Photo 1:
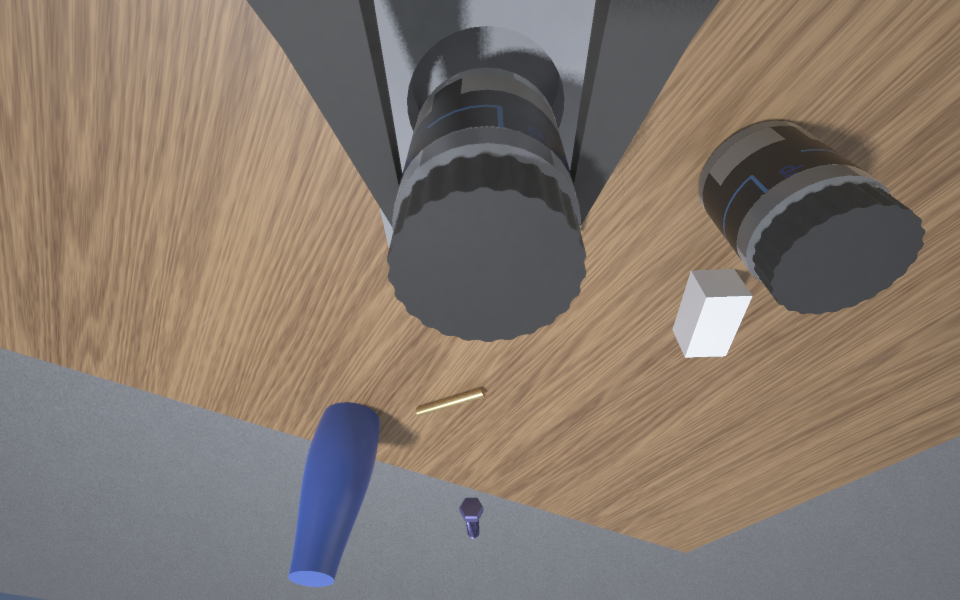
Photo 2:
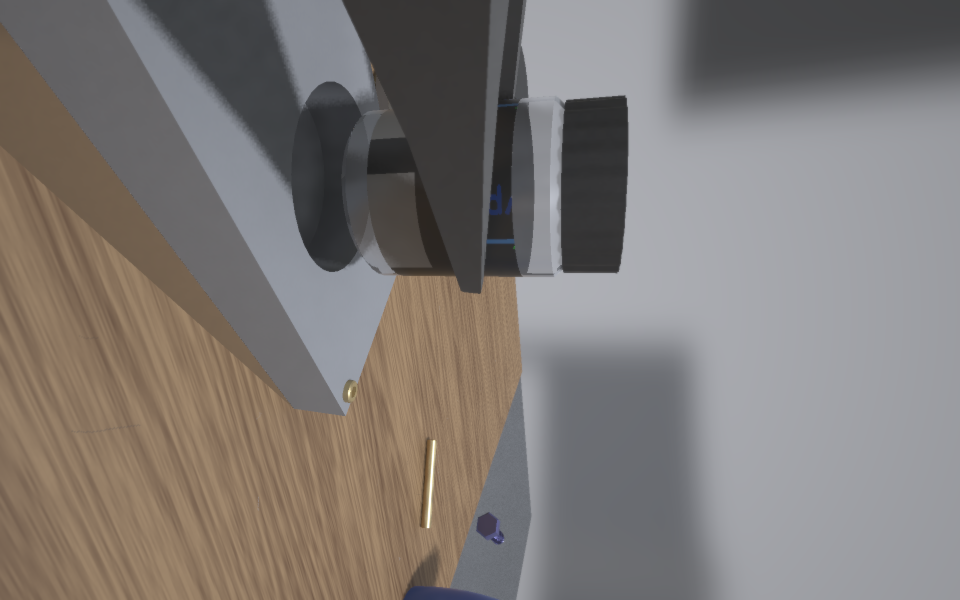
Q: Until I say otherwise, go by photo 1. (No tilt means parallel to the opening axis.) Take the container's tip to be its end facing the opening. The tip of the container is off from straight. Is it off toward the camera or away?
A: away
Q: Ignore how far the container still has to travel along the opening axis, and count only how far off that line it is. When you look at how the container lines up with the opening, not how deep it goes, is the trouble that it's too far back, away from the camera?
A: Yes
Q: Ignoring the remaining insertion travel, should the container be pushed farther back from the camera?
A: No.
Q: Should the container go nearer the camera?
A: Yes
